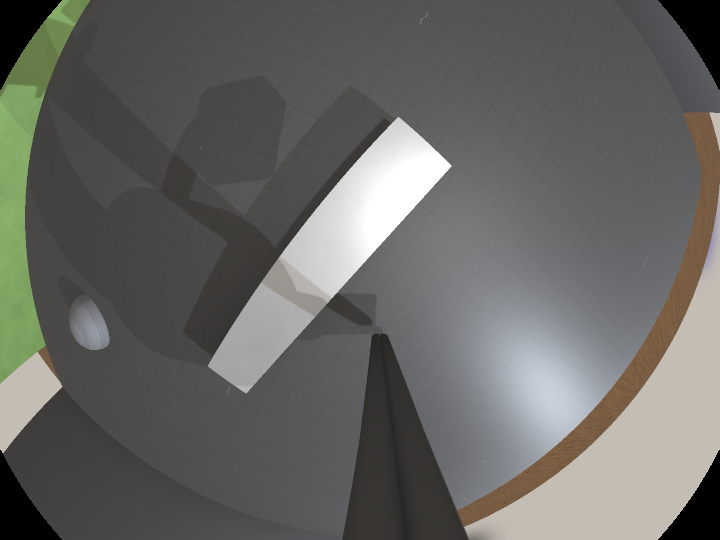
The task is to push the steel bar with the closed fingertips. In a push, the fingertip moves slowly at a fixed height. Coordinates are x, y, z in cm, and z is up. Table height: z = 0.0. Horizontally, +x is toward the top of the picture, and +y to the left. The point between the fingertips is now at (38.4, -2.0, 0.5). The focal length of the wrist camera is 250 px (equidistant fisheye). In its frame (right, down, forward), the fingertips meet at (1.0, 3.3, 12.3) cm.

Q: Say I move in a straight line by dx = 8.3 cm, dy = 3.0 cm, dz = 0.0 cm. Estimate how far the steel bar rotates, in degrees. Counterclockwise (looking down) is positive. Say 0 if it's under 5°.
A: 28

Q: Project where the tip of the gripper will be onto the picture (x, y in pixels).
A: (311, 162)

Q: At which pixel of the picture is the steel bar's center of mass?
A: (300, 282)
